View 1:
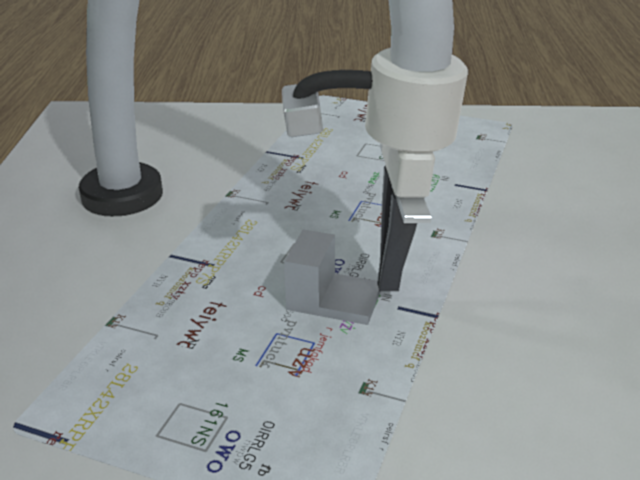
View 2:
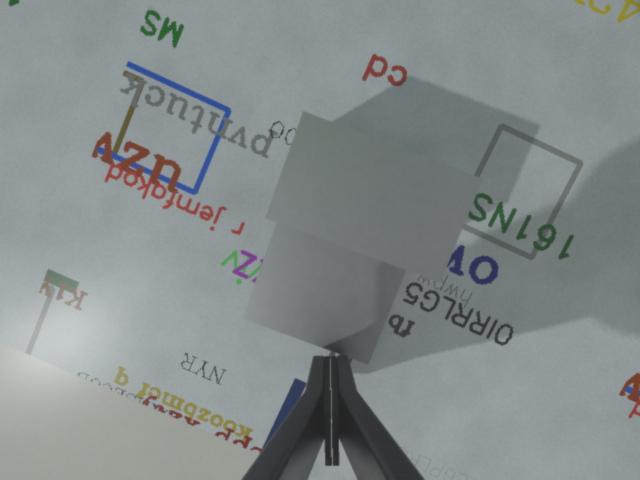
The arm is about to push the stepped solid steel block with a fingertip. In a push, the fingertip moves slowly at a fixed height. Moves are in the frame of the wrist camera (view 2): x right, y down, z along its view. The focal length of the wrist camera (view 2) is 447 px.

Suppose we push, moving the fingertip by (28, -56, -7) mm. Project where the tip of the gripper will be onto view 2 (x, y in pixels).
(409, 230)

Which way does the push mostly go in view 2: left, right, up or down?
up

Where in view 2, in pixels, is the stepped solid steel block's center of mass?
(355, 218)

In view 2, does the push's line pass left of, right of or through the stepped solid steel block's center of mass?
Right of it

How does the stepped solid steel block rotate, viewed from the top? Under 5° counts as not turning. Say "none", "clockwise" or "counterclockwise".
counterclockwise

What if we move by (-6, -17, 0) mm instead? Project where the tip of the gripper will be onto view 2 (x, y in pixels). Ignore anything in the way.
(313, 332)

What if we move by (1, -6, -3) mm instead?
(332, 365)
